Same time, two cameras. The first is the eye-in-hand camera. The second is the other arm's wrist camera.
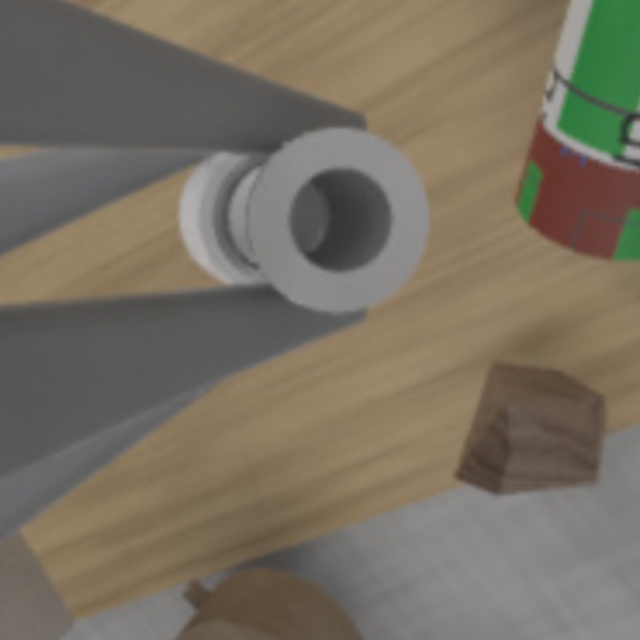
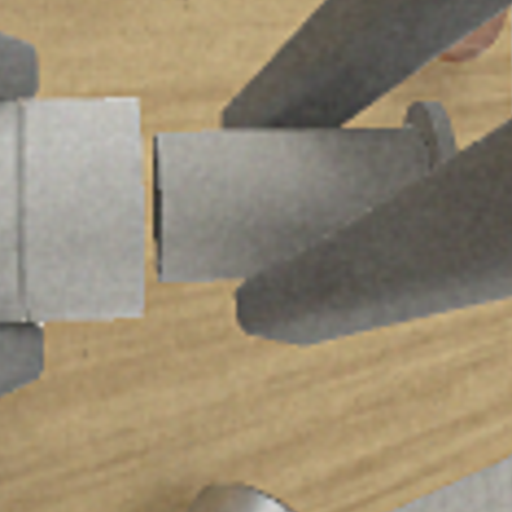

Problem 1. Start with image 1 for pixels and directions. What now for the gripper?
It's lined up and straight, so slide it straight in.
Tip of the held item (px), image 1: [286, 216]
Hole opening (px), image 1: [282, 216]
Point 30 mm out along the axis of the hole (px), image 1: [333, 219]
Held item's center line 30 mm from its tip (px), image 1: [338, 219]
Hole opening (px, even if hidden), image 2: [138, 207]
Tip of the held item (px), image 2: [156, 207]
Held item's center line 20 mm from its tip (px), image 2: [335, 202]
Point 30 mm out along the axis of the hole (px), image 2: [405, 200]
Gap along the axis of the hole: 2.0 mm
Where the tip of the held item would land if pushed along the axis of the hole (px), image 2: [138, 208]
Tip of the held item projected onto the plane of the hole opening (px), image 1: [283, 216]
